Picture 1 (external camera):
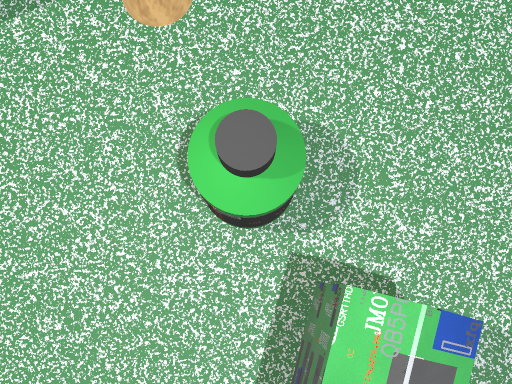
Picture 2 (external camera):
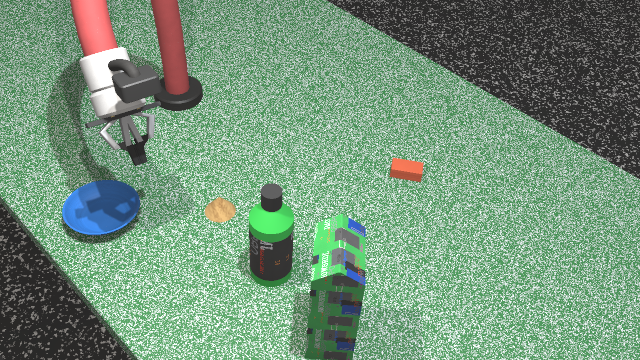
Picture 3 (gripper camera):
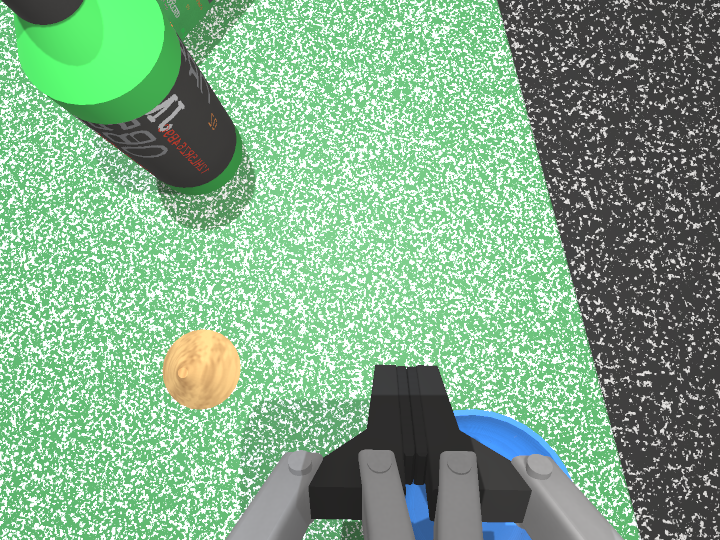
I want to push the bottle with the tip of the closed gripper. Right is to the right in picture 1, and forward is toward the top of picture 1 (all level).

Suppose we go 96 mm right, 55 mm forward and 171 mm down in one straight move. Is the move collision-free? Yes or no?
No
